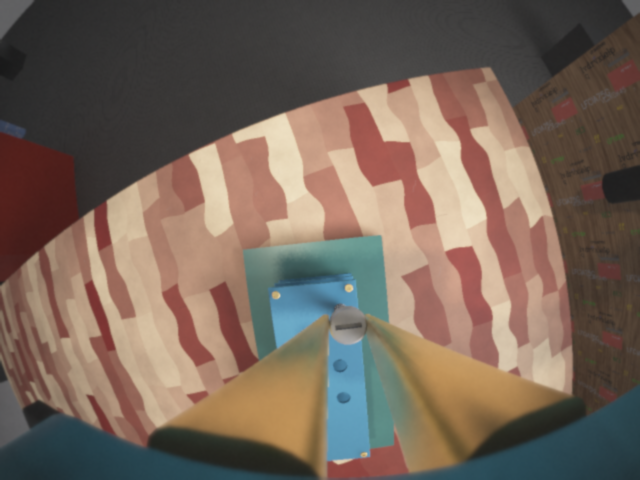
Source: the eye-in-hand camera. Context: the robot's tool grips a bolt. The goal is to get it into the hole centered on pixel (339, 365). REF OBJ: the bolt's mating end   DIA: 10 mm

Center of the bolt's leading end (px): [340, 310]
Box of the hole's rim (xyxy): [332, 359, 347, 372]
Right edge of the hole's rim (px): [347, 365]
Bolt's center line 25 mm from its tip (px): [342, 314]
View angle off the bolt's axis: 7.8°
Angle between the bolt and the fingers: 6.7°
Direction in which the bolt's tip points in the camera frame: [-0.03, 0.11, 0.99]
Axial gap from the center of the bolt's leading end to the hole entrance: 1 mm
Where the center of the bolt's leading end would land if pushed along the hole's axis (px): [340, 309]
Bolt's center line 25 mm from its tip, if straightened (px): [341, 319]
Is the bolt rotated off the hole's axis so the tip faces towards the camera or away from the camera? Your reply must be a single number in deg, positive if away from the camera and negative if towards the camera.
6.4
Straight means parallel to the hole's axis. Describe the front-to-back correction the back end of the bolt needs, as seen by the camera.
Leaning away from the camera
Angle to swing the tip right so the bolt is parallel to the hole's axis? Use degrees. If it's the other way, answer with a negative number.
2.1
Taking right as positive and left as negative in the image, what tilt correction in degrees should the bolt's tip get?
2.1°
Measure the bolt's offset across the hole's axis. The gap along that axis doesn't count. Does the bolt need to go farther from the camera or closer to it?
Farther from the camera, by 45 mm.
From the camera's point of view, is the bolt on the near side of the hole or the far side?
The near side.
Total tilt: 6.7°
